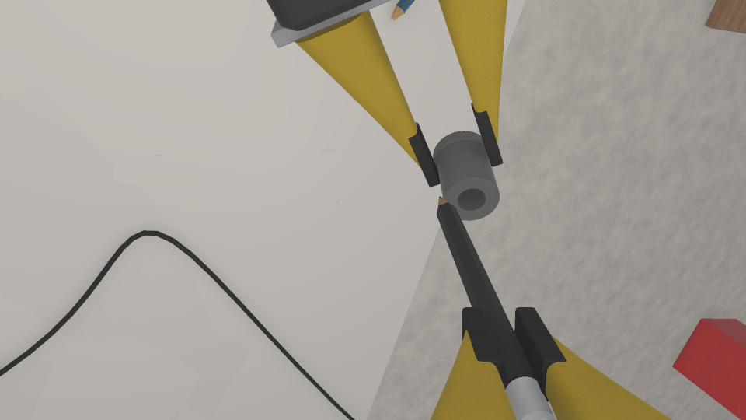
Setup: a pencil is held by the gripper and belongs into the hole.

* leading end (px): (440, 197)
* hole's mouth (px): (471, 199)
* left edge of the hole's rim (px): (457, 202)
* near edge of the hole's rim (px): (469, 189)
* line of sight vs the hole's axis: 41°
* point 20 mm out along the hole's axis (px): (479, 231)
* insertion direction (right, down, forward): [-0.01, -0.65, 0.76]
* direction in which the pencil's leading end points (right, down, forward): [-0.06, -0.43, 0.90]
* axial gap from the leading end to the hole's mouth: 1 mm
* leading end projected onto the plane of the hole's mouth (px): (439, 195)
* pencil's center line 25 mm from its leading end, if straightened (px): (446, 237)

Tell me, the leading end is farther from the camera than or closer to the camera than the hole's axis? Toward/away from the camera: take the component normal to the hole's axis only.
closer

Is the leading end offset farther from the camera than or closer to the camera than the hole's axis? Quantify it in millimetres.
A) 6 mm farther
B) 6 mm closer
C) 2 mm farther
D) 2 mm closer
B

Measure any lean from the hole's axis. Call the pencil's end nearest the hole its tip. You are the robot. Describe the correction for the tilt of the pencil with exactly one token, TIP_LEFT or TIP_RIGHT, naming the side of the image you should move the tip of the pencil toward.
TIP_RIGHT

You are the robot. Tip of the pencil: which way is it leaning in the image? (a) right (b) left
b

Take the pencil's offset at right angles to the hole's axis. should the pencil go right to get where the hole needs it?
yes

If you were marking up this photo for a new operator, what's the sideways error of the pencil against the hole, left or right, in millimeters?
Left, 13 mm

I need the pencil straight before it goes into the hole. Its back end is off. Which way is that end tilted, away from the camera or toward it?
Toward the camera.
